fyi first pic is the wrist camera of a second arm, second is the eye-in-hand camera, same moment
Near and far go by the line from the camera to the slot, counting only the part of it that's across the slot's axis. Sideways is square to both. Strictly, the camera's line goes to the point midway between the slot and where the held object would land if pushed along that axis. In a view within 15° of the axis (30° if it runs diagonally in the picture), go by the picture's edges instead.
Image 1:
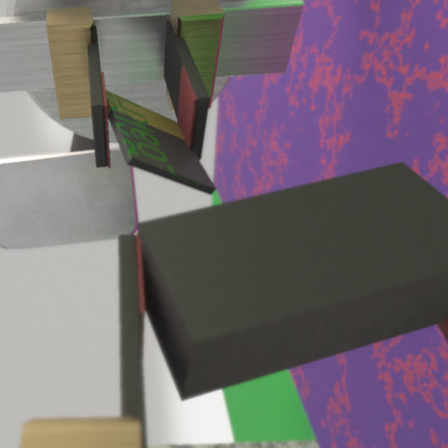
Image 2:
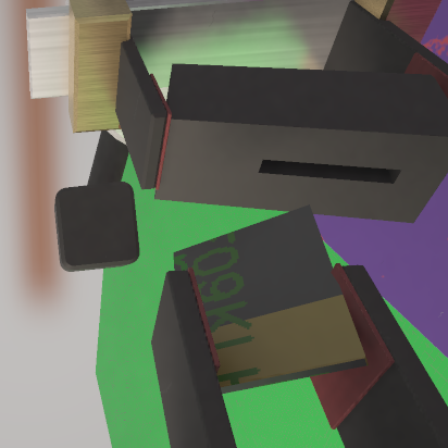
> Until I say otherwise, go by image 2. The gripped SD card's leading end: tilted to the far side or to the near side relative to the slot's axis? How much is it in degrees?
0°

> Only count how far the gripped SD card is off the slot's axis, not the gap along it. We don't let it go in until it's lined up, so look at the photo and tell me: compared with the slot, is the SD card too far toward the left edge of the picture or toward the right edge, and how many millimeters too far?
Toward the left edge, 16.4 mm

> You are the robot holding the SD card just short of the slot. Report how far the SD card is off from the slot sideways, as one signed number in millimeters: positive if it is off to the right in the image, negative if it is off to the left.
-16.4 mm

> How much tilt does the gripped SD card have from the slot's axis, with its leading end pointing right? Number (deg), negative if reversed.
-5

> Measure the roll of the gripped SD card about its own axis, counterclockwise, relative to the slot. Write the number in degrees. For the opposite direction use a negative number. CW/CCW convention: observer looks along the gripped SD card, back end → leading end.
32

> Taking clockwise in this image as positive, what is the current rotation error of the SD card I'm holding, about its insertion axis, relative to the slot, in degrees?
-32°

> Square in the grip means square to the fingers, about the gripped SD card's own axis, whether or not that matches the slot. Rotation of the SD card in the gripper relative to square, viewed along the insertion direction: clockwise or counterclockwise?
Counterclockwise

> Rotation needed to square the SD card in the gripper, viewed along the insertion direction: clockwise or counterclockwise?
Clockwise
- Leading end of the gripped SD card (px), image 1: (174, 177)
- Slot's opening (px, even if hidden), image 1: (290, 225)
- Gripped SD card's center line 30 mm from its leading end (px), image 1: (140, 112)
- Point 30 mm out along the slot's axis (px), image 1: (223, 142)
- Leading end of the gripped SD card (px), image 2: (238, 233)
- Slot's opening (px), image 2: (327, 171)
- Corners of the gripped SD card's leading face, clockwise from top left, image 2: (173, 251), (309, 203), (312, 212), (177, 258)
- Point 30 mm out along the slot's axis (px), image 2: (357, 280)
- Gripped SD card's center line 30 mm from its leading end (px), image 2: (266, 369)
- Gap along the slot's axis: 19.7 mm
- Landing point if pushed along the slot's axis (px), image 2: (234, 170)
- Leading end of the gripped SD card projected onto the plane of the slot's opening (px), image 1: (211, 239)

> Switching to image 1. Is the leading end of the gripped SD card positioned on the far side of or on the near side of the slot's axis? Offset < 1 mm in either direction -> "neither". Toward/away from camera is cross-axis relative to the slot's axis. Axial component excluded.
Near side
